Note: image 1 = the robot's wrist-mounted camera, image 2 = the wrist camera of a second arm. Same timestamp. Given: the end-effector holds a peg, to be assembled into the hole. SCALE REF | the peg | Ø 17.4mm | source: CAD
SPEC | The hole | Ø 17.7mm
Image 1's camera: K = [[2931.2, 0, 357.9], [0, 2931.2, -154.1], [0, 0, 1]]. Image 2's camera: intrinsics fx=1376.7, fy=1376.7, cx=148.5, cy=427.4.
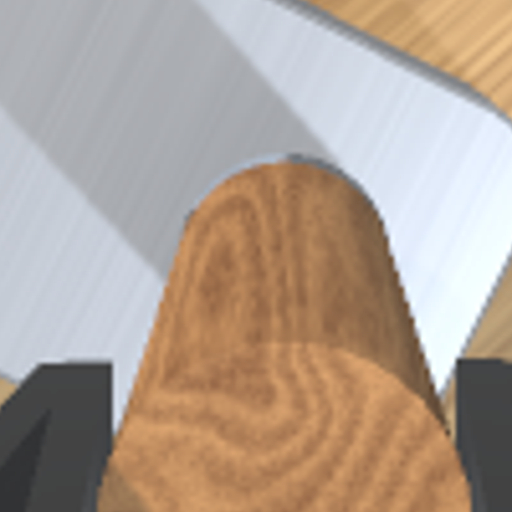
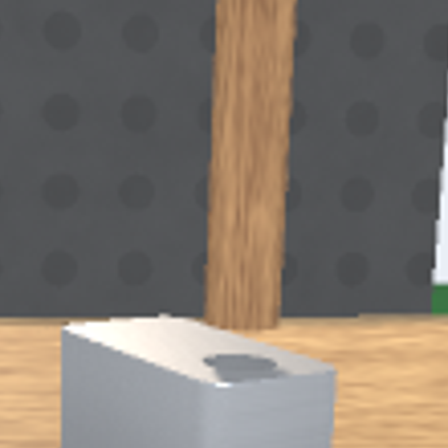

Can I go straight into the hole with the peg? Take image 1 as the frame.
Yes. It's lined up and straight, so push it straight in.
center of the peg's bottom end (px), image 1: [284, 270]
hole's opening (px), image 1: [284, 259]
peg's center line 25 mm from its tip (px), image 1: [284, 311]
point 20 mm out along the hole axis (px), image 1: [284, 289]
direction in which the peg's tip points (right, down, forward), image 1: [-0.03, 0.03, 1.00]
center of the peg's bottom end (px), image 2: [241, 324]
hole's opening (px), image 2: [239, 362]
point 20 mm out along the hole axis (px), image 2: [243, 277]
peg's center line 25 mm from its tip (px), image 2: [246, 216]
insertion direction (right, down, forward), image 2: [-0.03, 0.96, 0.26]
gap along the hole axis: 0.9 cm
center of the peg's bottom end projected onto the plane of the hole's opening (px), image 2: [239, 362]
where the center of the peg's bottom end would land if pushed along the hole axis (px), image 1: [284, 257]
